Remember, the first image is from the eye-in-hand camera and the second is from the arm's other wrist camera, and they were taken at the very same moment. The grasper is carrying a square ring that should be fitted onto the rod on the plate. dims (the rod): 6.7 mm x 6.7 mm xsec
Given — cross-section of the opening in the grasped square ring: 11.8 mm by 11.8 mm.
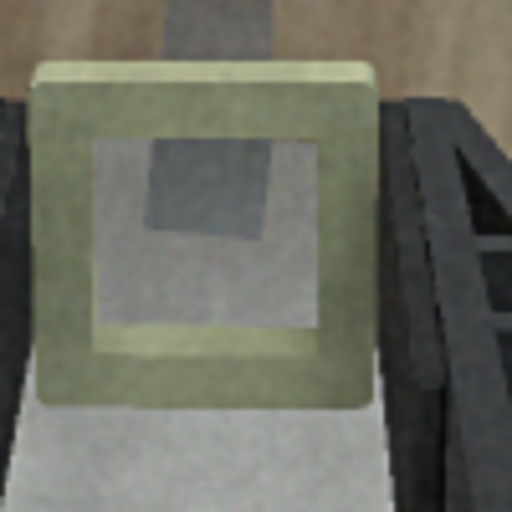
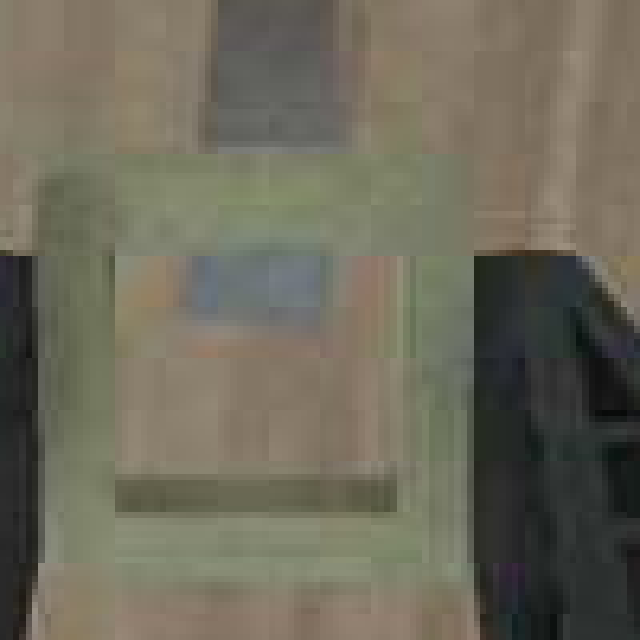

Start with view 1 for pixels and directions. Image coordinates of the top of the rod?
[208, 179]
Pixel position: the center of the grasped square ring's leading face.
[206, 222]
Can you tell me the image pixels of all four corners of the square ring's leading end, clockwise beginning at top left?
[33, 59], [376, 60], [372, 379], [41, 378]
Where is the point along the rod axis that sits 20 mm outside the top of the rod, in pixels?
[200, 323]
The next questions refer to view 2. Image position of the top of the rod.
[260, 253]
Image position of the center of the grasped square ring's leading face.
[256, 347]
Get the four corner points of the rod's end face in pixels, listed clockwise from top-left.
[193, 172], [344, 189], [326, 333], [178, 317]
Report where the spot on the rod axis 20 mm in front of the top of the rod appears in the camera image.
[255, 381]
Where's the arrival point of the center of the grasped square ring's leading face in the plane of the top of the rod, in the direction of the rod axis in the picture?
[259, 285]
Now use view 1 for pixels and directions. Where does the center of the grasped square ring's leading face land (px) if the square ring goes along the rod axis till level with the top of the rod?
[209, 155]
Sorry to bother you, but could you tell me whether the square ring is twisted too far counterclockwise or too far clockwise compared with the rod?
Counterclockwise
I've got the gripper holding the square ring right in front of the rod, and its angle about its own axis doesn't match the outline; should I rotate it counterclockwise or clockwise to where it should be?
Rotate it 7° clockwise.
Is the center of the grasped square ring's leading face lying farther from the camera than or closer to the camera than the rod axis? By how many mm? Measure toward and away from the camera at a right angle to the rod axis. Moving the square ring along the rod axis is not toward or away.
1 mm closer
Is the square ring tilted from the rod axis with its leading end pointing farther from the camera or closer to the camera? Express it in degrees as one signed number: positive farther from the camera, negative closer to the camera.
3
